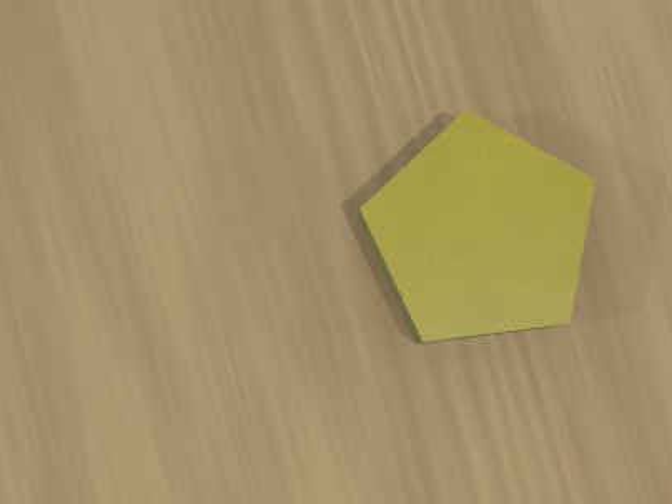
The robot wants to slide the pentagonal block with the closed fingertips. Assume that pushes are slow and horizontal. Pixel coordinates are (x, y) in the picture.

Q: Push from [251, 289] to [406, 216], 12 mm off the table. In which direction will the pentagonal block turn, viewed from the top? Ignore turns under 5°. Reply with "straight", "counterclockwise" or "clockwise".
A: clockwise
